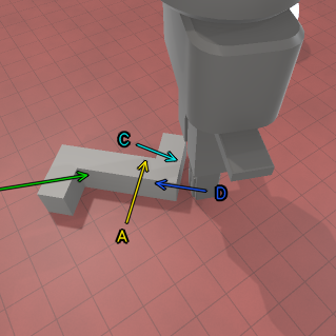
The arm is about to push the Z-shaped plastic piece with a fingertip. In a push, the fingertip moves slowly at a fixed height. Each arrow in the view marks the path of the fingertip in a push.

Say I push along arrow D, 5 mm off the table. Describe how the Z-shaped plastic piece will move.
It slides along with almost no turn.
